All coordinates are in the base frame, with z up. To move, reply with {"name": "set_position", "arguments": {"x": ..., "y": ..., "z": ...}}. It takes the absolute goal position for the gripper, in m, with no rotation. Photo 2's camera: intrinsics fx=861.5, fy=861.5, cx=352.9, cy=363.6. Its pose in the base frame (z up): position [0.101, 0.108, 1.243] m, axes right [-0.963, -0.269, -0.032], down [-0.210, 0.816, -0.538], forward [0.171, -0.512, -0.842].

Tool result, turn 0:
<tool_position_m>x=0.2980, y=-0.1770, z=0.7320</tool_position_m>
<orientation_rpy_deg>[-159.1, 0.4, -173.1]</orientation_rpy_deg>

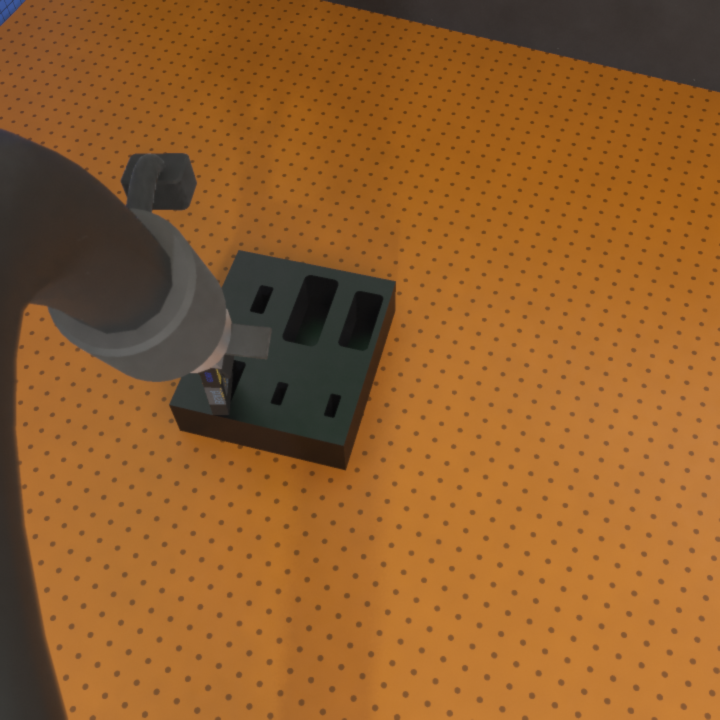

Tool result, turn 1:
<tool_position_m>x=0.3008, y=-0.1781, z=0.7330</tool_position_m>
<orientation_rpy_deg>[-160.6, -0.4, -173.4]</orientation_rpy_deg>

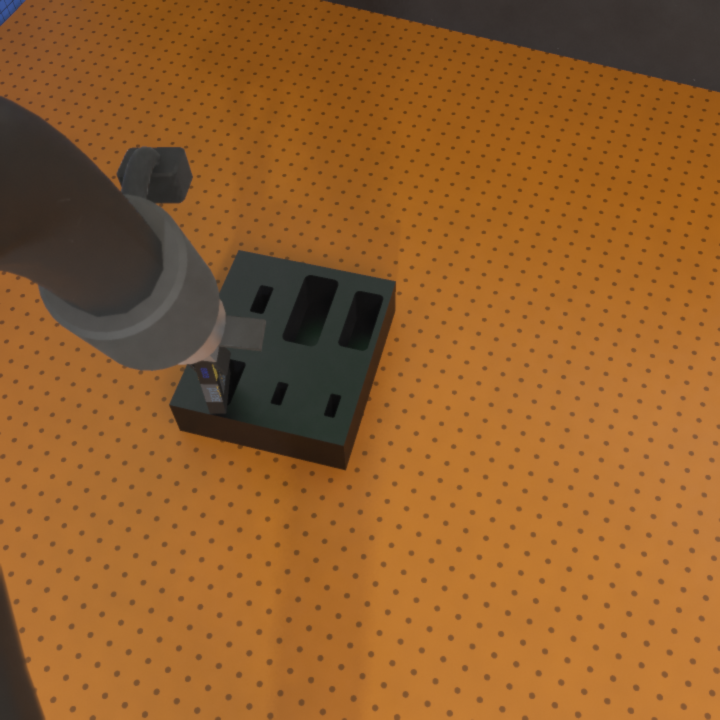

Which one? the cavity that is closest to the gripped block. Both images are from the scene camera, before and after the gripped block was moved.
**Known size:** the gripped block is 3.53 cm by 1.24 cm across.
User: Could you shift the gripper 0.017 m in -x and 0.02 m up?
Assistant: {"name": "set_position", "arguments": {"x": 0.2838, "y": -0.1781, "z": 0.7530}}
